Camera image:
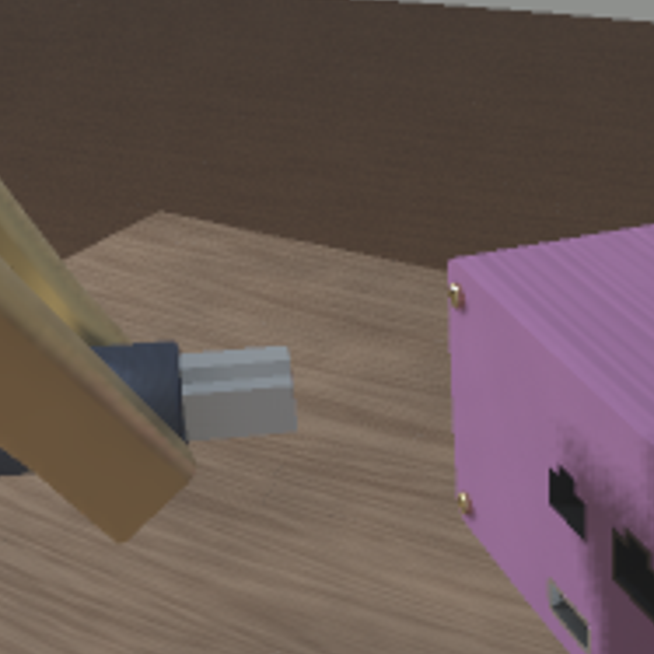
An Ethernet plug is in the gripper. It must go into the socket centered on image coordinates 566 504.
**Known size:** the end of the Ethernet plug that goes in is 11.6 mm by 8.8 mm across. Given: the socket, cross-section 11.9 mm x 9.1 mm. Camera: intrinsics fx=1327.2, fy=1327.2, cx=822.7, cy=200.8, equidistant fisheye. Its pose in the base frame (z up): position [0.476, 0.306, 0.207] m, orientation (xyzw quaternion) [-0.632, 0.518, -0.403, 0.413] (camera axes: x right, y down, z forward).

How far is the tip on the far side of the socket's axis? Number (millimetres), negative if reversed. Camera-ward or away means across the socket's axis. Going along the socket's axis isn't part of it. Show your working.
Tip at [292, 390], socket at [566, 504]
Gap along the axis ≈ 37.5 mm
Pushed straight in, it lands at [542, 339]
Its miss has a component of 15.7 px towards the camera
Scale that way ≈ 2.59 px/mm
Offset = 15.7 / 2.59 = 6.1 mm
Answer: -6.1
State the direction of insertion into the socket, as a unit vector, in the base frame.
[0.70, -0.71, 0.00]
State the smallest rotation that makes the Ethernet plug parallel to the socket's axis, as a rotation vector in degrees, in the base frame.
[0, 0, 11]
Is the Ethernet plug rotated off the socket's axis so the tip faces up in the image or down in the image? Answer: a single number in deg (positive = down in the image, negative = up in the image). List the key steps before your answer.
Tip at [292, 390]
10 mm back along its center line: [219, 397]
If it were straight, that would be at [221, 404]
The difference has a component of 8.6 px up in the image
At about 7.62 px/mm, that's 8.6 / 7.62 = 1.1 mm
Its tail end leans asin(1.1 / 10) = 6° that way, so its tip points down in the image
Answer: +6
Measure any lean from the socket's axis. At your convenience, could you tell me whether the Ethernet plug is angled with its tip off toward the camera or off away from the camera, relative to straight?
Toward
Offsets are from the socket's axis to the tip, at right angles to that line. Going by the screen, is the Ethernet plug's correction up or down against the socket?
The correction is down on the screen.
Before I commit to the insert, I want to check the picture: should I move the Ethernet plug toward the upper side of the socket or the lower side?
Move it toward the lower side in the picture.
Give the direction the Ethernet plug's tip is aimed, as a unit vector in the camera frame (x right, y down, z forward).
[0.90, -0.06, 0.43]
